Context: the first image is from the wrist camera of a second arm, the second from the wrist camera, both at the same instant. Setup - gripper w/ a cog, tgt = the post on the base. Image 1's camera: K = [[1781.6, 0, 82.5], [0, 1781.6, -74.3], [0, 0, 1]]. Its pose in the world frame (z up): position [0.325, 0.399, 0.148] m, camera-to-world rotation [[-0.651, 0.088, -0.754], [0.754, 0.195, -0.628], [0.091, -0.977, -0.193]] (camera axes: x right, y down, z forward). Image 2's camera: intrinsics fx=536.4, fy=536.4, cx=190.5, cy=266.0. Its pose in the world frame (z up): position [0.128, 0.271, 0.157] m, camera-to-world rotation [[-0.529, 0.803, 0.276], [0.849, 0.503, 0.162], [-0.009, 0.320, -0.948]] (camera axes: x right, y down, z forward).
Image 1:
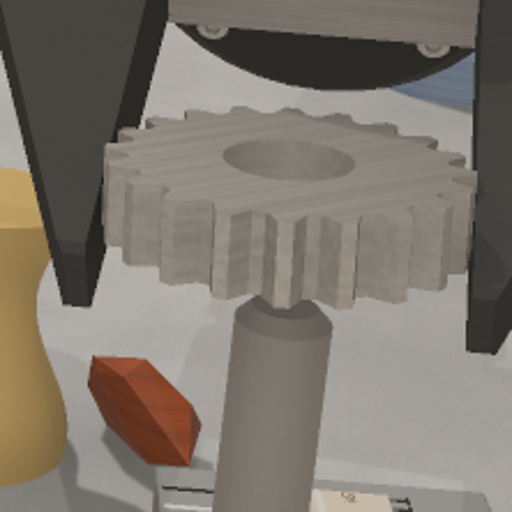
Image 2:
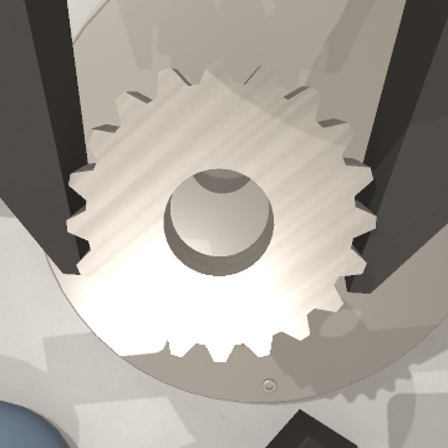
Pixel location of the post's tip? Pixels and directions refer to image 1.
(285,305)
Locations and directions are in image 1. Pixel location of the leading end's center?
(284,236)
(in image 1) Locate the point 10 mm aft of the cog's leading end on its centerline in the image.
(288,160)
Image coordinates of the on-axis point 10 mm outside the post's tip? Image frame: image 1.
(294,233)
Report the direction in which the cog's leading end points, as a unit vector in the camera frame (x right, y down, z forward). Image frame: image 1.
[-0.04, 0.98, 0.18]
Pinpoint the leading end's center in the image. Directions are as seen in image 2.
(219,209)
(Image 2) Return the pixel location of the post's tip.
(223,161)
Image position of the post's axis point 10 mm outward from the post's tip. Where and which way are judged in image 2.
(226,169)
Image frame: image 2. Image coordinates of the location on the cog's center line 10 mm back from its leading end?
(218,224)
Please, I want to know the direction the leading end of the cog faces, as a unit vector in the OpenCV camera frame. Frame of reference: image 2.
[0.06, -0.32, 0.95]
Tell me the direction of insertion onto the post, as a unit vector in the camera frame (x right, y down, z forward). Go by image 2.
[0.01, -0.32, 0.95]
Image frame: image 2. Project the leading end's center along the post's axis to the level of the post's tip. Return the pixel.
(216,195)
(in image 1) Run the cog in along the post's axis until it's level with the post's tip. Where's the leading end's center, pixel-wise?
(273,323)
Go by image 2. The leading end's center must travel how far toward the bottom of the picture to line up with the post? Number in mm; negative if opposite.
-6.5
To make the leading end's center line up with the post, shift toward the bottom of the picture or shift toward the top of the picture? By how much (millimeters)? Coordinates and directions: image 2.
up, 6.5 mm
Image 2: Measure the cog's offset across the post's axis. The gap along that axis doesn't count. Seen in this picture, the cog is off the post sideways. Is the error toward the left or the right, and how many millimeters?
Toward the left, 1.2 mm
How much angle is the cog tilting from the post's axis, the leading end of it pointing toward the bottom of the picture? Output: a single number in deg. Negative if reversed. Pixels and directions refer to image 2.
0
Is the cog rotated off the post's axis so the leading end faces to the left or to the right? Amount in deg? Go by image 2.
right, 3°
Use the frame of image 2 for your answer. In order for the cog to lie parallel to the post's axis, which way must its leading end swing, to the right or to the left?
left
